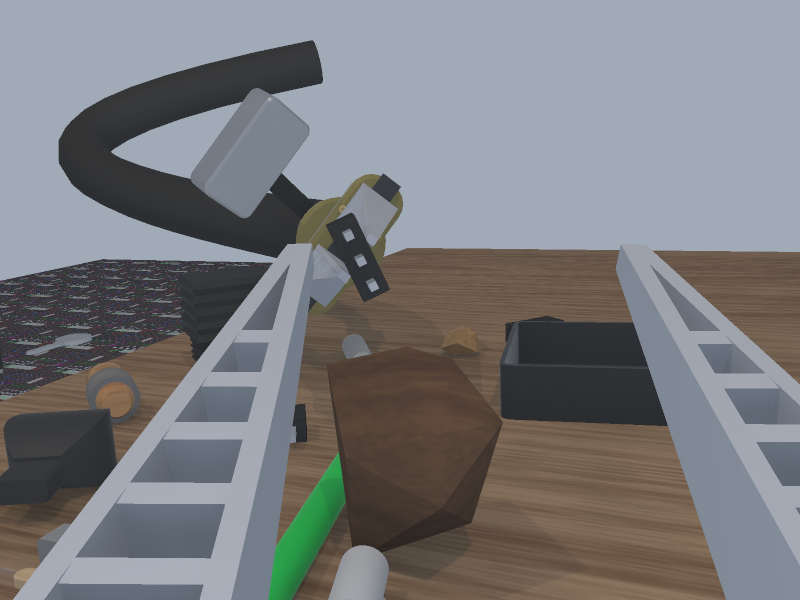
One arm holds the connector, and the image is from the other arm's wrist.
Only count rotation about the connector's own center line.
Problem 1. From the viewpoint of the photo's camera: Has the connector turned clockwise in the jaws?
Yes

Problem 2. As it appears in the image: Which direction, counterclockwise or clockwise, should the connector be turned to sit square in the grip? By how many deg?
Counterclockwise, 28°

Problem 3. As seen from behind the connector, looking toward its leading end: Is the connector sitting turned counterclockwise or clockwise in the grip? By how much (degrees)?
Counterclockwise, 28°

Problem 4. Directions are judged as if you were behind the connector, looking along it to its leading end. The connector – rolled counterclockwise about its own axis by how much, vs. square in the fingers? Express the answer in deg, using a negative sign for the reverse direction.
28
